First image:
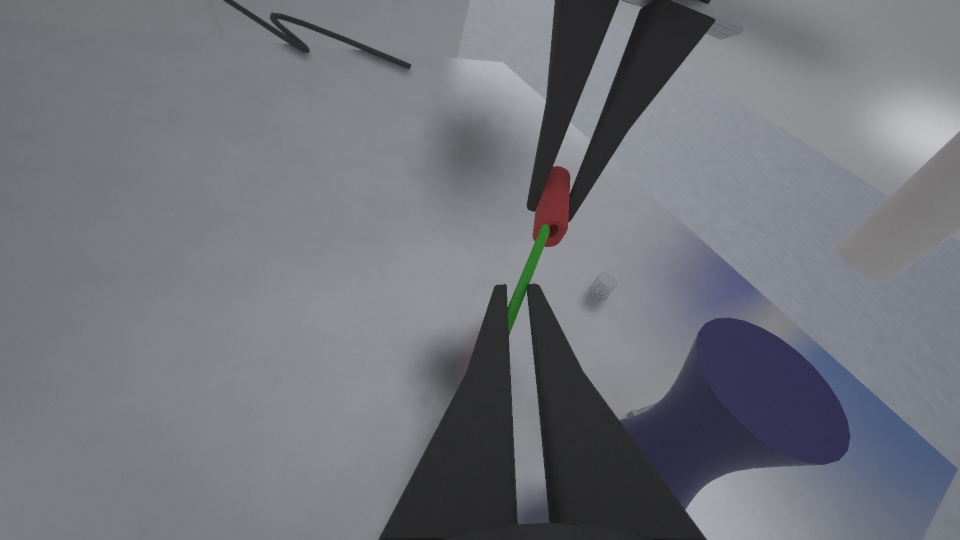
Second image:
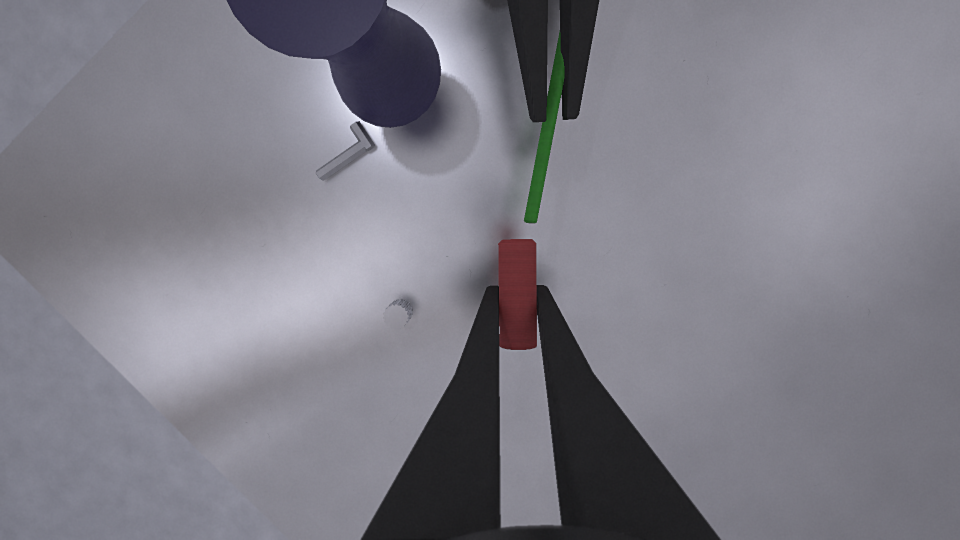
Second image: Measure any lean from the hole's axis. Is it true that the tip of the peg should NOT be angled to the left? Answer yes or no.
yes
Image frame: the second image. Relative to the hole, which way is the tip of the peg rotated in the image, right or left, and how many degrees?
Left, 11 degrees
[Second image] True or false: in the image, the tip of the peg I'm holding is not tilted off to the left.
False
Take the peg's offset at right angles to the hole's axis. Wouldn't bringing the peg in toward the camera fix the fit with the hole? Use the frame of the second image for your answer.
No
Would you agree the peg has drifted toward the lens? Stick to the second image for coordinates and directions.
Yes
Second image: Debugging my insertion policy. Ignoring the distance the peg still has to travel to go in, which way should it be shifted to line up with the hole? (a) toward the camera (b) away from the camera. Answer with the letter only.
b
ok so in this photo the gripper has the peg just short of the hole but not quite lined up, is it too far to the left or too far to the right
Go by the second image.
too far to the right
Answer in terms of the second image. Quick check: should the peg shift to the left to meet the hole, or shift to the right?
It should shift to the left.
